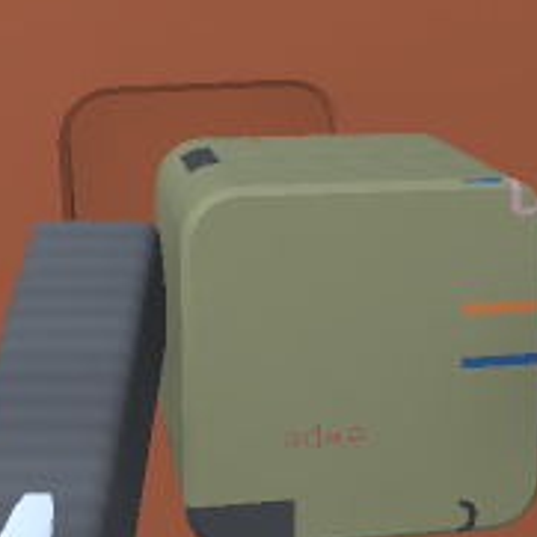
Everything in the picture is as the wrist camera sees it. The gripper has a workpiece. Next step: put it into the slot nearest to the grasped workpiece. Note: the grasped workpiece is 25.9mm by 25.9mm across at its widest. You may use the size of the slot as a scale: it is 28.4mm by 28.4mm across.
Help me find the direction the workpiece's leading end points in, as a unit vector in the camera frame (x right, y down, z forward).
[-0.23, -0.16, 0.96]
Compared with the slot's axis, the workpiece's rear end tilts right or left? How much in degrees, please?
4 degrees right
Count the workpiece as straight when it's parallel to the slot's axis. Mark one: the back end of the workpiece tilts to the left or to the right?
right
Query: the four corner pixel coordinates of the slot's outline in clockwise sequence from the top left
(63, 97), (334, 85), (343, 341), (80, 360)
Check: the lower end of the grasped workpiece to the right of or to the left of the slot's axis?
Right
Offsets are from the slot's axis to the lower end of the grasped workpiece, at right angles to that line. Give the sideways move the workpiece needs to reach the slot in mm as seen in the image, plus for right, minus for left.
-7.6 mm
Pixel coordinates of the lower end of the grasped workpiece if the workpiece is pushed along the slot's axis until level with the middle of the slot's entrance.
(278, 213)
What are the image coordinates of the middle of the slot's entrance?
(207, 223)
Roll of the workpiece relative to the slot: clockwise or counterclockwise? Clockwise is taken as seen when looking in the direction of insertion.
Clockwise
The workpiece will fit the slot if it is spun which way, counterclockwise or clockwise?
counterclockwise
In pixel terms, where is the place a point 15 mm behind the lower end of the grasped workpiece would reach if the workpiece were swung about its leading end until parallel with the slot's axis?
(331, 332)
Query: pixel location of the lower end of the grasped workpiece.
(309, 284)
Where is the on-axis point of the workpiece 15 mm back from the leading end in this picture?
(346, 333)
